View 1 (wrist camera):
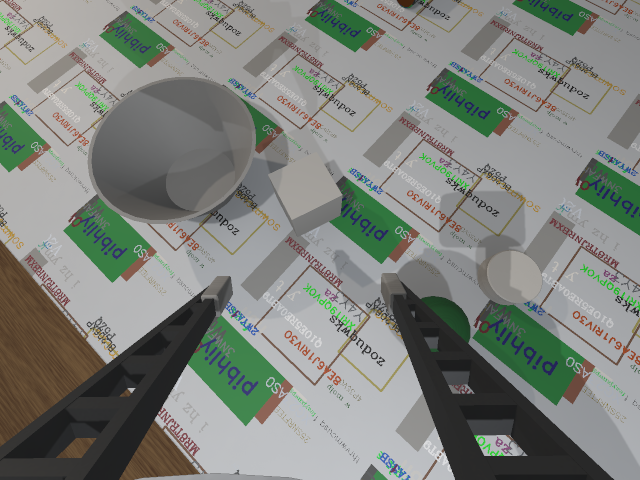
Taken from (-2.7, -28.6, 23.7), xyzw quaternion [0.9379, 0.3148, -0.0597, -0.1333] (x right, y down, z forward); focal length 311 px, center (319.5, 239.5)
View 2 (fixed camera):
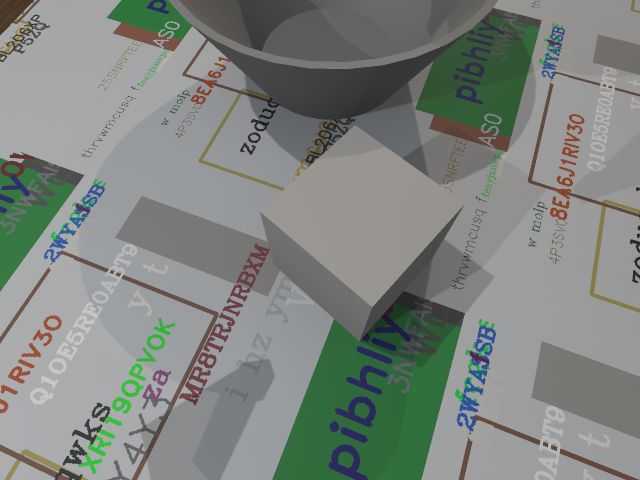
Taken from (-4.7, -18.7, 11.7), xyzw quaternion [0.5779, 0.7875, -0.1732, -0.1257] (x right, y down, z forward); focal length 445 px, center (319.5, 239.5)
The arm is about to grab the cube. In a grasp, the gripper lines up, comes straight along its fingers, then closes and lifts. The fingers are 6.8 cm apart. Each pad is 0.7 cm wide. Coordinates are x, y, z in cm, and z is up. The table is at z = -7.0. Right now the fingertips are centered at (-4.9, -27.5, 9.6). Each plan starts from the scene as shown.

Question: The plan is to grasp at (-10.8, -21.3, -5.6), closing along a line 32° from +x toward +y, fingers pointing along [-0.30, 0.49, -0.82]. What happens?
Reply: It slips out as the fingers close.

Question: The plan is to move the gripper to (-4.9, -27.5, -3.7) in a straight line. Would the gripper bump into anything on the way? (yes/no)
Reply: no

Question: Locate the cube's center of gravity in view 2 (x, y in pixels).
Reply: (357, 238)
